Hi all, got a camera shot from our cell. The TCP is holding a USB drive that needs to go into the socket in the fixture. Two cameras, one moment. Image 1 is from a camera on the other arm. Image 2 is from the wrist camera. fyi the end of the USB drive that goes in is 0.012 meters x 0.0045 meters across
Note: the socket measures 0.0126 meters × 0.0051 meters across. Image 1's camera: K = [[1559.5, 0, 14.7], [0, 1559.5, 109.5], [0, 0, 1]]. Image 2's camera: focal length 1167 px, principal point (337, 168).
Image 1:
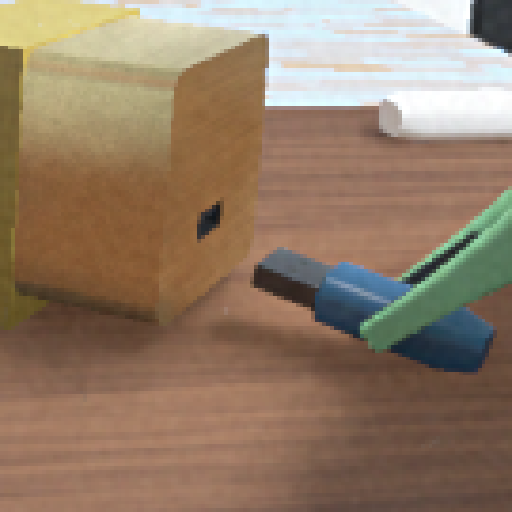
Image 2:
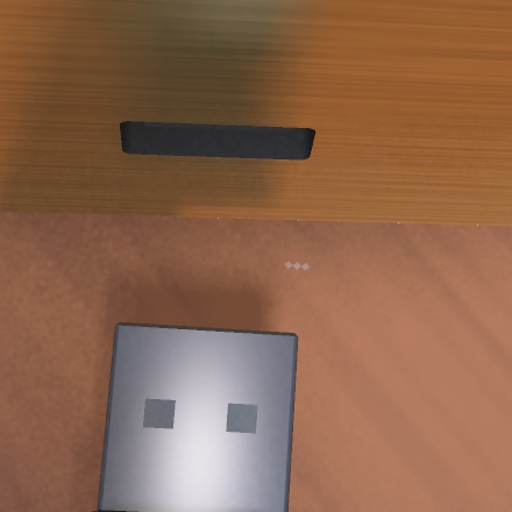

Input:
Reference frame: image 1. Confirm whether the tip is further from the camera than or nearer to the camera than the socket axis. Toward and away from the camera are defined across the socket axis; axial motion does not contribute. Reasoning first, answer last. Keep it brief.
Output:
Image 1: tip at (264, 265), socket at (209, 220)
Image 2: tip at (207, 330), socket at (217, 141)
Let g be the gap along the axis, d the offset away from image 1's camera, and s the offset downward in image 1
s ≈ 6.1 mm
In image 1 it looks 11.1 mm out along the axis: 0.95 g + 0.31 d = 11.1
In image 2 it looks -0.3 mm across the axis (right is positive): 0.94 d - 0.34 s = -0.3
Solving: g = 11.1 mm, d = 1.9 mm
=> Further
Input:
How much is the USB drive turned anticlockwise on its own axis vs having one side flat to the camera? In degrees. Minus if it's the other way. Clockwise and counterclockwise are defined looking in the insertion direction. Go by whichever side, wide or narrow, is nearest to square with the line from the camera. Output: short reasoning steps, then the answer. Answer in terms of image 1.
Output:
Across its tip, its midline runs from (261, 277) to (267, 254)
Square to the camera, that would run from (260, 277) to (269, 254)
So it's rolled about 22° anticlockwise
=> +22
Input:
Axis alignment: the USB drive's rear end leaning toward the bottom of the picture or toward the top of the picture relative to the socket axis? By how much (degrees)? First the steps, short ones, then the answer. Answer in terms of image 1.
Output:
Tip at (264, 265)
30 mm back along its center line: (425, 328)
If it were straight, that would be at (433, 299)
The difference has a component of 30.1 px toward the bottom of the picture
At about 5.87 px/mm, that's 30.1 / 5.87 = 5.1 mm
Its rear end leans asin(5.1 / 30) = 10° that way, so its tip points toward the top of the picture
=> 10 degrees down
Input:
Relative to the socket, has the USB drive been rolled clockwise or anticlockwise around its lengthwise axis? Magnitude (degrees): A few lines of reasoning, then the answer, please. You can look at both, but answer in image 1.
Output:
Across its tip, its midline runs from (261, 277) to (267, 254)
Matched to the socket, that would run from (261, 277) to (267, 254)
So it's rolled about 0°
=> 0 degrees
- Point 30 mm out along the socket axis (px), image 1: (373, 251)
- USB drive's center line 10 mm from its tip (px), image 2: (195, 484)
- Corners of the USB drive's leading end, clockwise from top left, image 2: (114, 321), (299, 332), (293, 339), (119, 328)
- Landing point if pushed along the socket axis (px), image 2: (211, 179)
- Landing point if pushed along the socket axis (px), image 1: (206, 254)
